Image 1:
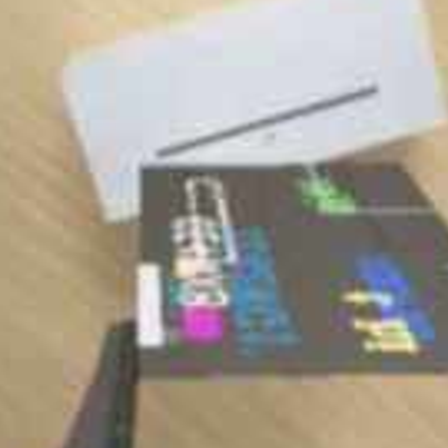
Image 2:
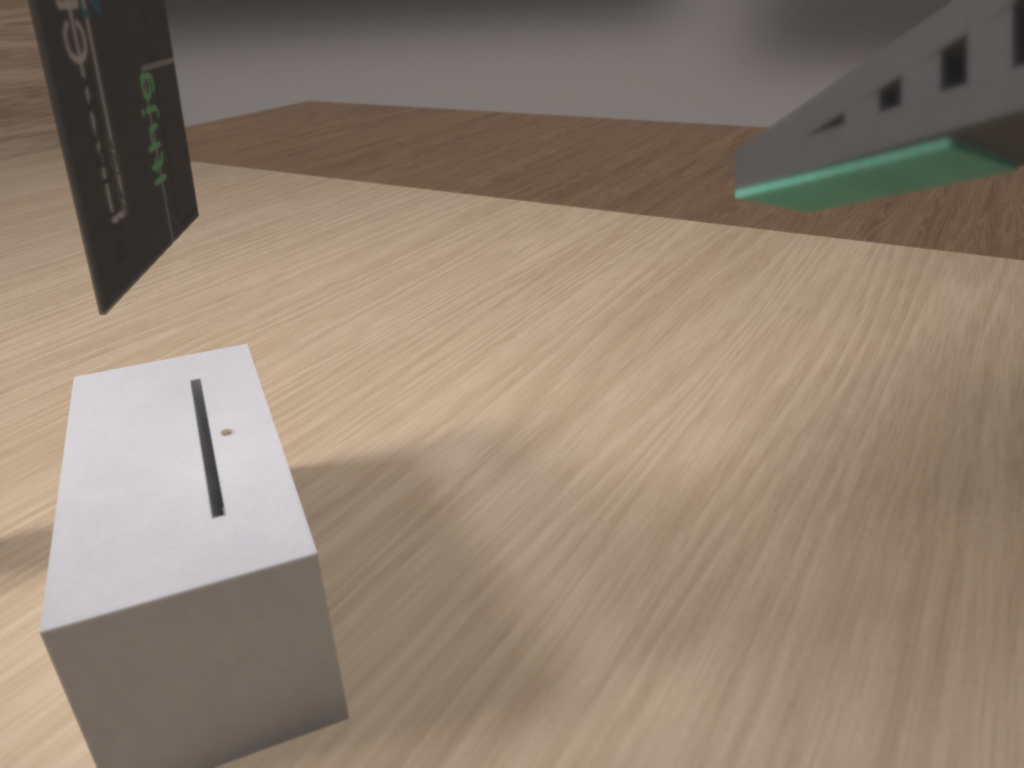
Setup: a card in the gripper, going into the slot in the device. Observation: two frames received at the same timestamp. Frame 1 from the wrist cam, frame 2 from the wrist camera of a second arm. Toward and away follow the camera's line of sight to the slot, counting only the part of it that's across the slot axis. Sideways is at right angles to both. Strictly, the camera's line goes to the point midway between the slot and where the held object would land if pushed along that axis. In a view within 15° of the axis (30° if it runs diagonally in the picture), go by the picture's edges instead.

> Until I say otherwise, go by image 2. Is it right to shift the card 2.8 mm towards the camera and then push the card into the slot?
No. That move goes the wrong way. Swing the card's rear end 3.4 degrees left, pivoting on its leading end. Roll it 16.9 degrees counterclockwise, as seen from its rear end. Shift the card 2.8 mm away from the camera. Then guide it straight in.
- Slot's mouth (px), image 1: (266, 122)
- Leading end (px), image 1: (270, 165)
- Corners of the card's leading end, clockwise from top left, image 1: (146, 164), (393, 162), (393, 166), (146, 168)
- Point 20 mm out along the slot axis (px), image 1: (274, 142)
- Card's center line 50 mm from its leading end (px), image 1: (307, 261)
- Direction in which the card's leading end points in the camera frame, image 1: [-0.03, -0.36, 0.93]
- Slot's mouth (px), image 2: (205, 437)
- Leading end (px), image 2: (158, 257)
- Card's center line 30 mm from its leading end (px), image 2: (122, 65)
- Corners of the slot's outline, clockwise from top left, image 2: (190, 380), (200, 378), (225, 514), (211, 518)
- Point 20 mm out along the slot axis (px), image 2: (181, 343)
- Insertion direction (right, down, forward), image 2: [0.04, 0.89, 0.46]
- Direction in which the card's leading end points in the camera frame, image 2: [-0.01, 0.90, 0.44]
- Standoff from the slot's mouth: 37.1 mm
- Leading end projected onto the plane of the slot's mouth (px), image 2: (206, 444)
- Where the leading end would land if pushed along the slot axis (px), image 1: (254, 125)
